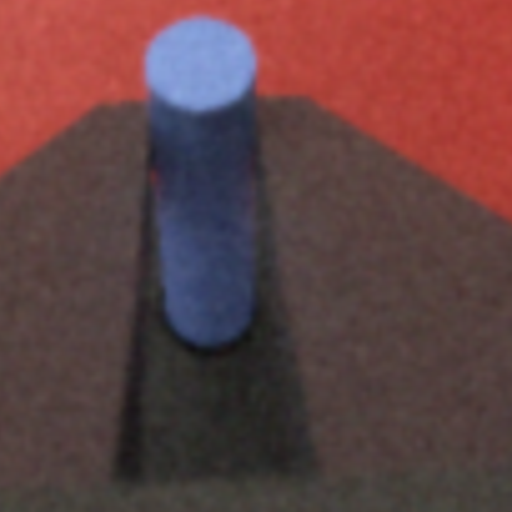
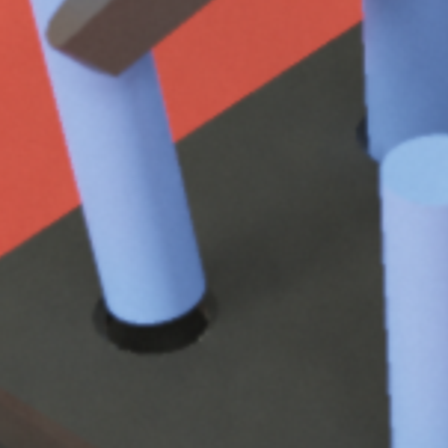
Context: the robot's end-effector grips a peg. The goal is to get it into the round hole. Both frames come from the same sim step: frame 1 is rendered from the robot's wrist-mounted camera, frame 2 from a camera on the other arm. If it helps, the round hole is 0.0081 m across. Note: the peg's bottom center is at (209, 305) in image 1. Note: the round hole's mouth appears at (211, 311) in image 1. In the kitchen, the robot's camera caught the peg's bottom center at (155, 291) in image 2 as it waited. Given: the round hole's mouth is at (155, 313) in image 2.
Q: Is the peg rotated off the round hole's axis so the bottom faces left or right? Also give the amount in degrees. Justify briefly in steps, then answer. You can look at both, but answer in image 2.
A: Bottom at (155, 291)
10 mm back along its center line: (131, 188)
If it were straight, that would be at (144, 188)
The difference has a component of 13.4 px left
At about 13.46 px/mm, that's 13.4 / 13.46 = 1.0 mm
Its tail end leans asin(1.0 / 10) = 6° that way, so its bottom points right
Final answer: right, 6 degrees
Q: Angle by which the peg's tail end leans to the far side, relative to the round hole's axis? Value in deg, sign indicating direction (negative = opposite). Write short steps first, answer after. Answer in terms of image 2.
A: If it were straight, the peg would be seen about 50° from end-on
It's seen about 52° from end-on
Its tail end leans 52 - 50 = 2° to the far side, so its bottom points to the near side
Final answer: 2
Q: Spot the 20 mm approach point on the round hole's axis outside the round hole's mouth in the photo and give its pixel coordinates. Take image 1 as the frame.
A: (195, 223)
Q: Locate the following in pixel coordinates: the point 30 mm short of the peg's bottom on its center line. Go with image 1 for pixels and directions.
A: (202, 125)
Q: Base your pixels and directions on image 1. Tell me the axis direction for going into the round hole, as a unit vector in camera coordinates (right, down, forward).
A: [0.08, 0.58, 0.81]
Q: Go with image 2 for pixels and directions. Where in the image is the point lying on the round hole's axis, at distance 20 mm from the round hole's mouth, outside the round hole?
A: (132, 104)
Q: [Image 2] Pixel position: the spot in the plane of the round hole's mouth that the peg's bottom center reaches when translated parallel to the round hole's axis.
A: (158, 312)
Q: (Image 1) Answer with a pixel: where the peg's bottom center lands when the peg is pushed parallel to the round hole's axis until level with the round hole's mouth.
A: (211, 313)
